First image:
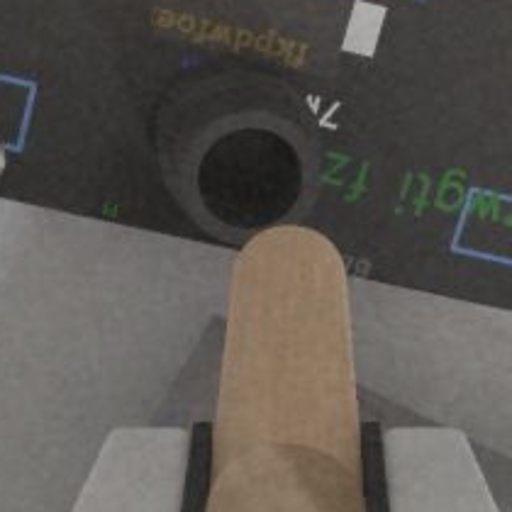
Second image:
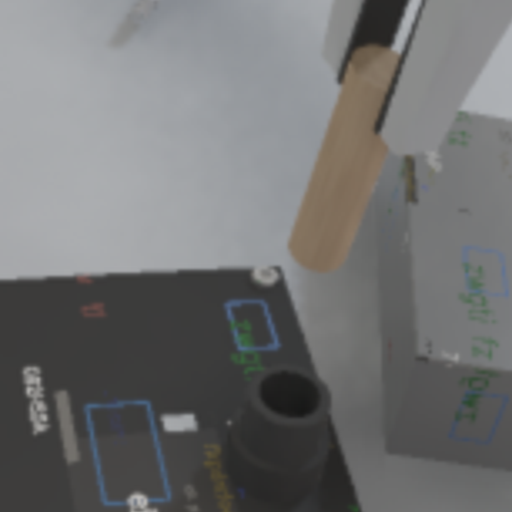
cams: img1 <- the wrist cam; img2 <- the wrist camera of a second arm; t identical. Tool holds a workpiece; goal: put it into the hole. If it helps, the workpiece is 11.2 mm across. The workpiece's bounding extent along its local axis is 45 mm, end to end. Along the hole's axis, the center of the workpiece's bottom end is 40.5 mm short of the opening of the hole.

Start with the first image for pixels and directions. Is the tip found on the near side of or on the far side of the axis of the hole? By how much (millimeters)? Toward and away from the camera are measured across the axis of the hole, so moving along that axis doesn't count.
2 mm to the near side

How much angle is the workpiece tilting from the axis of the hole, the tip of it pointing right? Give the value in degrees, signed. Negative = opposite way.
+7

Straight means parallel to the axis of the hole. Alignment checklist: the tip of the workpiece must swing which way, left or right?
left
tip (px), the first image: (289, 278)
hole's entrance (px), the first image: (250, 178)
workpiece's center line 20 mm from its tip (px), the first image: (288, 363)
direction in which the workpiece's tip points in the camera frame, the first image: [0.00, -0.32, 0.95]
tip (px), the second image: (316, 249)
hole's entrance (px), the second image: (289, 394)
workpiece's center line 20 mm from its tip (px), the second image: (344, 174)
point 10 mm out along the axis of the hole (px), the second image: (298, 360)
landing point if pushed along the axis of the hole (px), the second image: (281, 396)
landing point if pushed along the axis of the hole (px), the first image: (250, 163)
